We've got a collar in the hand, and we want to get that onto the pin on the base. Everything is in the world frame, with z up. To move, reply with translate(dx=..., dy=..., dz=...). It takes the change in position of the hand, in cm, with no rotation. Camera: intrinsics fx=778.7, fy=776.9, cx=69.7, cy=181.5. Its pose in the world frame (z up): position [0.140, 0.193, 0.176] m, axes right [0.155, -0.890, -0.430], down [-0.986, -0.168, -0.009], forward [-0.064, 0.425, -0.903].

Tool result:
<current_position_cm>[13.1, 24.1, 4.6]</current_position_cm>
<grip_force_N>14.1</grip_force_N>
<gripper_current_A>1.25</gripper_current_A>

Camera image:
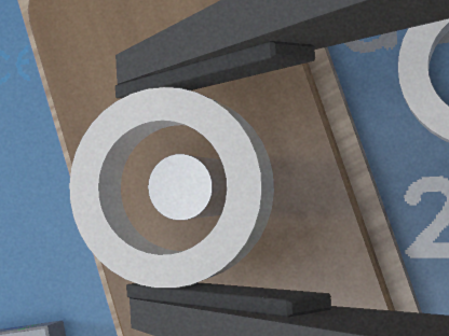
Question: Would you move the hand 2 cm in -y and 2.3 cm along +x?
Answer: translate(dx=2.3, dy=-2.0, dz=0.0)
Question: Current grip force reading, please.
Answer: 14.1 N
